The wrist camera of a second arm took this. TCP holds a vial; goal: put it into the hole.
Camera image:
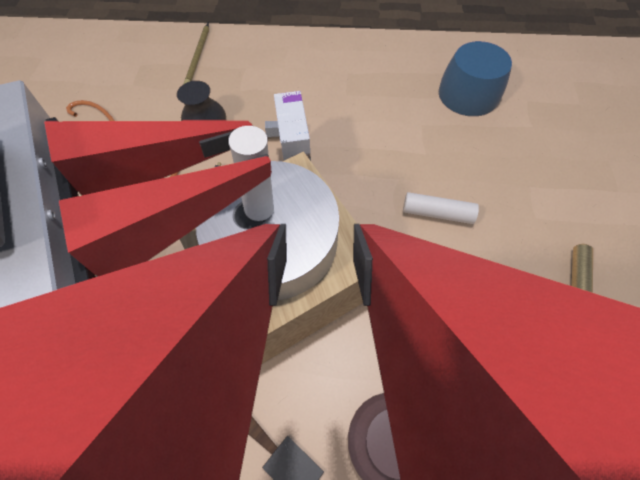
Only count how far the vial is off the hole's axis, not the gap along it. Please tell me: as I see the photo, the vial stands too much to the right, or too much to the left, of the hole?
Too much to the right

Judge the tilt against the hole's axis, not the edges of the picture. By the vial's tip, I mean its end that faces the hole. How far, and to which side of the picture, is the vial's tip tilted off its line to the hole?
4° to the left

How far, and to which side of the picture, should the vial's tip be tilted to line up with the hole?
4° to the right
